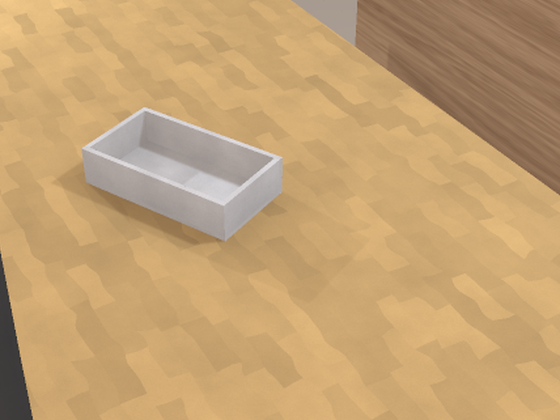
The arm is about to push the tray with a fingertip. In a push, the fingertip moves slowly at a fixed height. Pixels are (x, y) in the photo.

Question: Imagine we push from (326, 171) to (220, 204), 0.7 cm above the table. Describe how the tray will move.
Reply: It slides, and turns clockwise by about 35° (seen from above).

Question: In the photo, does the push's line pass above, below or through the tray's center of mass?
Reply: Below it

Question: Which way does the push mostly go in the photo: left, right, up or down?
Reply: left
